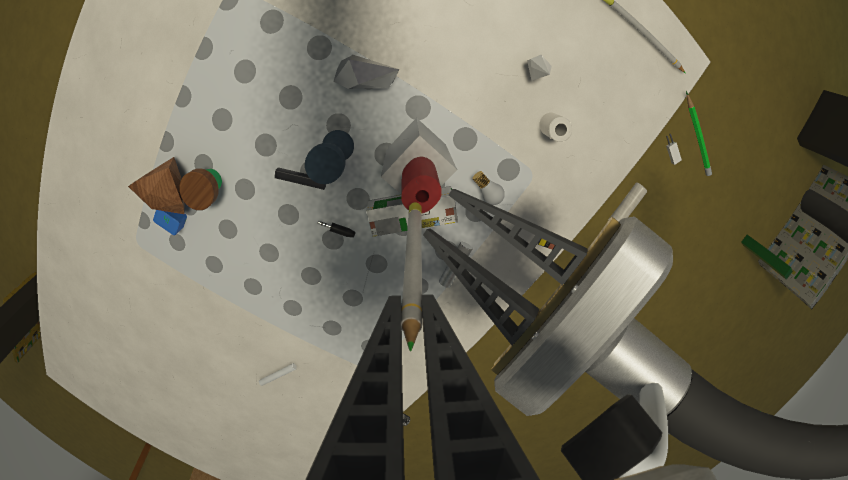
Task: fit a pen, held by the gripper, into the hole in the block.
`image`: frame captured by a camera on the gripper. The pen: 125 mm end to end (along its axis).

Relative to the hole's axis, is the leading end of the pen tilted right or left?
Right
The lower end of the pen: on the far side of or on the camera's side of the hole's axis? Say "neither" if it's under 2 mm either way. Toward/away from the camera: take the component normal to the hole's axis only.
Far side
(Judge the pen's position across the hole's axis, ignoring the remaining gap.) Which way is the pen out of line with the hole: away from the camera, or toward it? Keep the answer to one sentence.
It is out of line away from the camera.
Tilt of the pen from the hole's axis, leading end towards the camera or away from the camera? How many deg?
Away, 1 deg
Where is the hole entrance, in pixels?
(422, 196)
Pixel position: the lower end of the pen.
(415, 207)
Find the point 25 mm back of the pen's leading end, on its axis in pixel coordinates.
(414, 224)
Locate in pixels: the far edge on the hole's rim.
(422, 202)
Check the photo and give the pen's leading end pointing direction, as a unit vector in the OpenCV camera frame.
[-0.01, -0.44, 0.90]
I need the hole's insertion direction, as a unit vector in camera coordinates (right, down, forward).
[-0.04, -0.45, 0.89]
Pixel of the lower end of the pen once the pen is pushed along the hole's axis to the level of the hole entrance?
(415, 205)
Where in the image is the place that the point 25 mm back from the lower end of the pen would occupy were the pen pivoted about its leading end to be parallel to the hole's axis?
(416, 224)
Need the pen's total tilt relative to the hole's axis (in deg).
2 deg
